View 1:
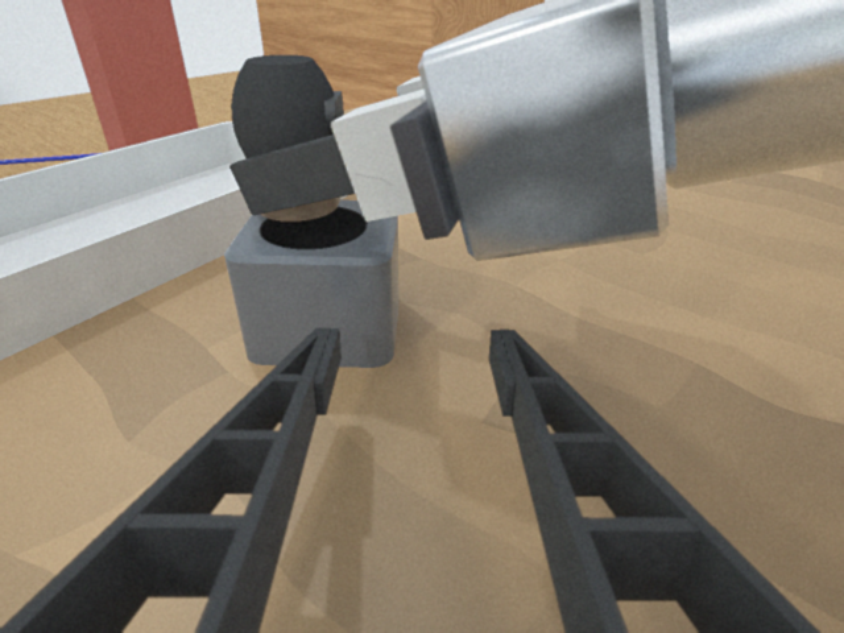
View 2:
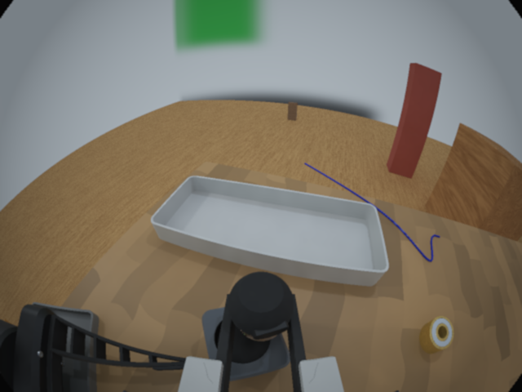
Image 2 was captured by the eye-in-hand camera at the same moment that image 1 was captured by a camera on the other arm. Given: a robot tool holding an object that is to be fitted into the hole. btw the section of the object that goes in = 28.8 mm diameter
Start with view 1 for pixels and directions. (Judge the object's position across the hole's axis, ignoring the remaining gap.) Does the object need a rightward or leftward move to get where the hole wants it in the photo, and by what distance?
Rightward, 4 mm
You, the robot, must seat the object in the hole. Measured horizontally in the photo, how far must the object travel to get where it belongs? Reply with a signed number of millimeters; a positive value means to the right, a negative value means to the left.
+4 mm
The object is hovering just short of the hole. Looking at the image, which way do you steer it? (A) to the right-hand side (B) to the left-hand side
A
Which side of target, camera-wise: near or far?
Far.
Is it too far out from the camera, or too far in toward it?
Too far out from the camera, 16 mm.
